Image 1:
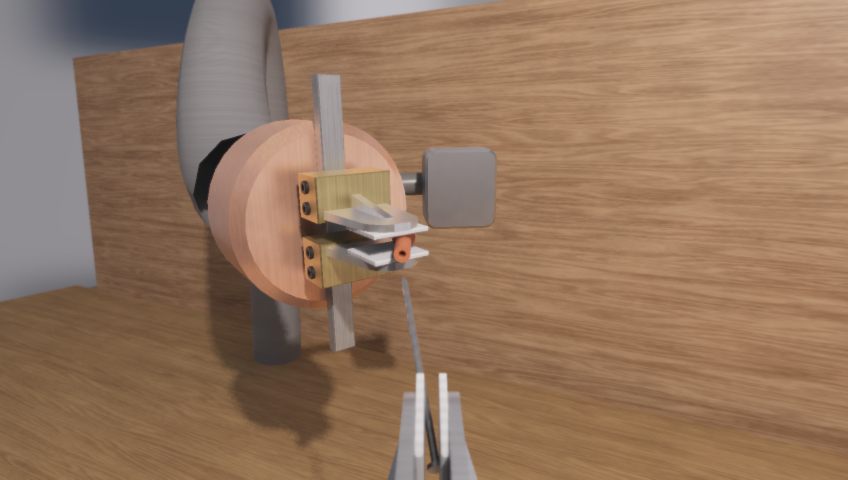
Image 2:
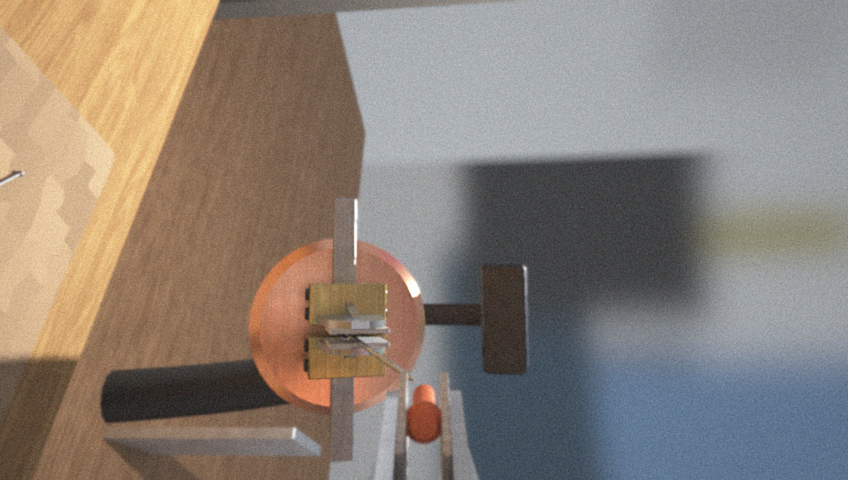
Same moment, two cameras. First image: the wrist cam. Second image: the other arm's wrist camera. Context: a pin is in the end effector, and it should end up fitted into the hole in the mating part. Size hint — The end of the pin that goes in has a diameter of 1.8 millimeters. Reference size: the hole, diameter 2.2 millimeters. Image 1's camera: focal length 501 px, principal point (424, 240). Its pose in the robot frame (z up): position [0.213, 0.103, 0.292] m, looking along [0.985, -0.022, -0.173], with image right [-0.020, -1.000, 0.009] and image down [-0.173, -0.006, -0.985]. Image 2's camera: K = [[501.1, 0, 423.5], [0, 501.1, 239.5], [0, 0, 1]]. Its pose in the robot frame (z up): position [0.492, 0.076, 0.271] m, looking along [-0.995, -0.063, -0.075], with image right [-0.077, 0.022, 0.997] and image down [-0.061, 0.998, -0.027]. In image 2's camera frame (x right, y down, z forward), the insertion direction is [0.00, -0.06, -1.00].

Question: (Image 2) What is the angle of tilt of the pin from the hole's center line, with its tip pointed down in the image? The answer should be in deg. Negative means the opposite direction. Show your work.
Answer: Tip at (414, 380)
50 mm back along its center line: (350, 335)
If it were straight, that would be at (416, 351)
The difference has a component of 18.3 px up in the image
At about 2.75 px/mm, that's 18.3 / 2.75 = 6.7 mm
Its tail end leans asin(6.7 / 50) = 8° that way, so its tip points down in the image
So: +8
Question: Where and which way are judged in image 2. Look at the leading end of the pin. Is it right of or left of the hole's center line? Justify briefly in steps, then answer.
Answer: Tip at (414, 380), hole at (423, 395)
Gap along the axis ≈ 13.6 mm
Pushed straight in, it lands at (413, 392)
Its miss has a component of 10.7 px left
Scale that way ≈ 4.05 px/mm
Offset = 10.7 / 4.05 = 2.6 mm
So: Left
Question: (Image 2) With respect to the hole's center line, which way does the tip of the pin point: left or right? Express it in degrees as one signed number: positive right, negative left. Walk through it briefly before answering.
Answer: Tip at (414, 380)
50 mm back along its center line: (350, 335)
If it were straight, that would be at (416, 351)
The difference has a component of 65.4 px left
At about 2.72 px/mm, that's 65.4 / 2.72 = 24.0 mm
Its tail end leans asin(24.0 / 50) = 29° that way, so its tip points right
So: +29
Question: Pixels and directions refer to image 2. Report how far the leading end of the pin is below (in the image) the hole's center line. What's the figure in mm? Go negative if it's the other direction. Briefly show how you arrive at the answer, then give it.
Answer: Tip at (414, 380), hole at (423, 395)
Gap along the axis ≈ 13.6 mm
Pushed straight in, it lands at (413, 392)
Its miss has a component of 2.5 px up in the image
Scale that way ≈ 4.12 px/mm
Offset = 2.5 / 4.12 = 0.6 mm
So: -0.6
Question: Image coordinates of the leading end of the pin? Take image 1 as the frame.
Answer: (403, 276)
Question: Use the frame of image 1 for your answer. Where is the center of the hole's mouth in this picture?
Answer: (402, 254)
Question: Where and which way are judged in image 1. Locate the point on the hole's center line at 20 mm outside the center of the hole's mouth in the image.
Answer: (400, 274)
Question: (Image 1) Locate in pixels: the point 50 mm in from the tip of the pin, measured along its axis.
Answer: (432, 445)
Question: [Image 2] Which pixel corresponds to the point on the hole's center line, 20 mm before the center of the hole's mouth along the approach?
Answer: (423, 377)
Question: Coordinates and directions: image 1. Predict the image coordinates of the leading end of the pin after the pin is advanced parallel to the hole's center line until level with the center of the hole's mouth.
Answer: (404, 262)
